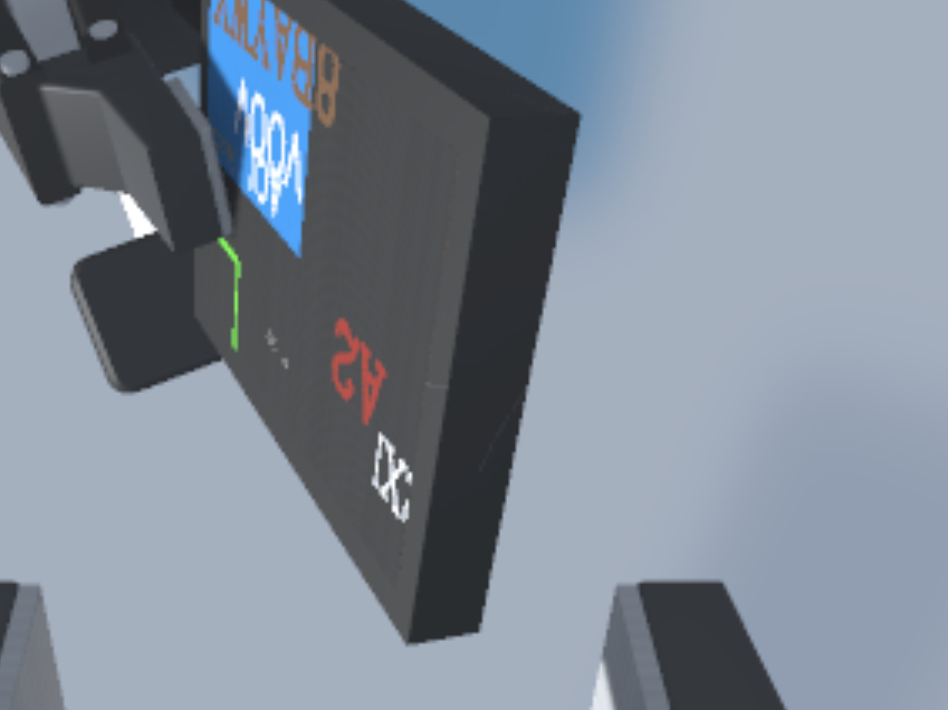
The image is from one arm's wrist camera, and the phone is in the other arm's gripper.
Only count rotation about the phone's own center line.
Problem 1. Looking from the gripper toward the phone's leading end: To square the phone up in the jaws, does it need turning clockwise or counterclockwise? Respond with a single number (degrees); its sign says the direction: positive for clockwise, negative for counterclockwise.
17
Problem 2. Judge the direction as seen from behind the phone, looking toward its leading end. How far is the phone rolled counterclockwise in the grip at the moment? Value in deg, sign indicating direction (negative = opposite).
17
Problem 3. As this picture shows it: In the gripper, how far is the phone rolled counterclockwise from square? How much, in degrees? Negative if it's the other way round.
-17
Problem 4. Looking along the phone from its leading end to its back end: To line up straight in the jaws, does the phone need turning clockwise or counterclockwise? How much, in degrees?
17° counterclockwise
